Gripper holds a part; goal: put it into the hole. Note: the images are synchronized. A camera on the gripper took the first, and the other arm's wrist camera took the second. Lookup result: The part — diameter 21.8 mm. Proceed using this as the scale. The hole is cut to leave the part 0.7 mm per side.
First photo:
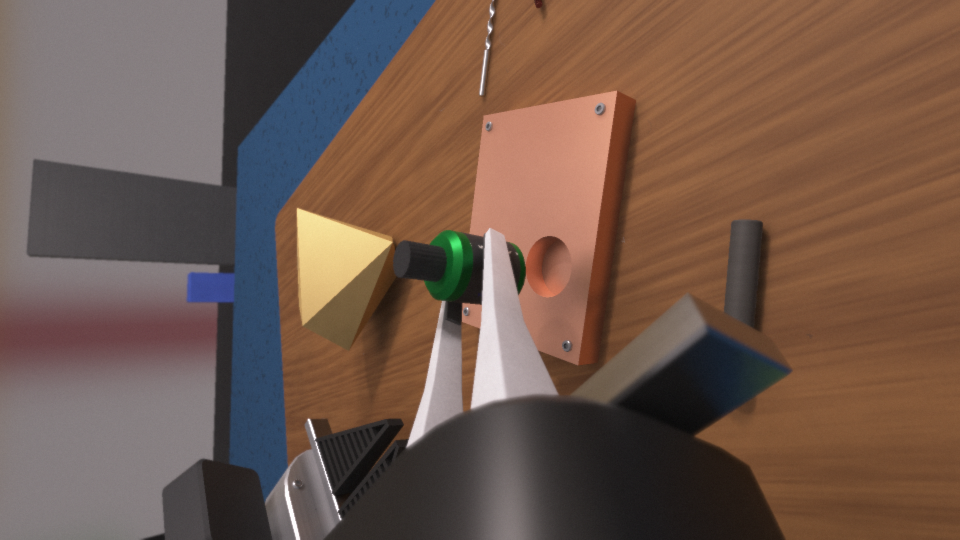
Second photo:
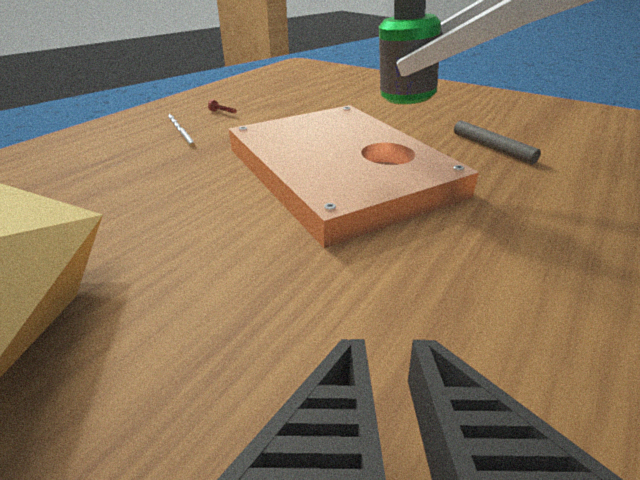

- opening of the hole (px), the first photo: [547, 266]
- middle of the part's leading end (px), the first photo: [508, 274]
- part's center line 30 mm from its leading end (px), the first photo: [431, 263]
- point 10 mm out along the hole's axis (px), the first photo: [528, 265]
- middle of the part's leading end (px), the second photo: [408, 97]
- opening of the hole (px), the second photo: [388, 153]
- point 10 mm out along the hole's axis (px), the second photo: [390, 130]
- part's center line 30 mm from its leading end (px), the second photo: [409, 11]
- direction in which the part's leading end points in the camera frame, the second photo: [0.11, 0.82, 0.57]
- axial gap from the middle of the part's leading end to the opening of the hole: 23.9 mm
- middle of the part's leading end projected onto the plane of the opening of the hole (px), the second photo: [401, 153]
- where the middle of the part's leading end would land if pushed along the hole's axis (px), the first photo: [555, 277]

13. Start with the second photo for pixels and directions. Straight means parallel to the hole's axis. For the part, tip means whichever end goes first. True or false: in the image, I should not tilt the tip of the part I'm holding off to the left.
False

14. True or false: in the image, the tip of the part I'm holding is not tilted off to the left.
True

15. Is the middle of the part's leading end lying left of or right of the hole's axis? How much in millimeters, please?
right, 5.7 mm

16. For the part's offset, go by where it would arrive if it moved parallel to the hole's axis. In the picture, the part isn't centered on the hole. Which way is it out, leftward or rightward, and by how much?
Rightward, 5.7 mm

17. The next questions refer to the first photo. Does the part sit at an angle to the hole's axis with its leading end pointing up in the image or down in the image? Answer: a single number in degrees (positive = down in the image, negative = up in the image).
+4

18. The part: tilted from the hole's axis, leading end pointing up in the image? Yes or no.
no
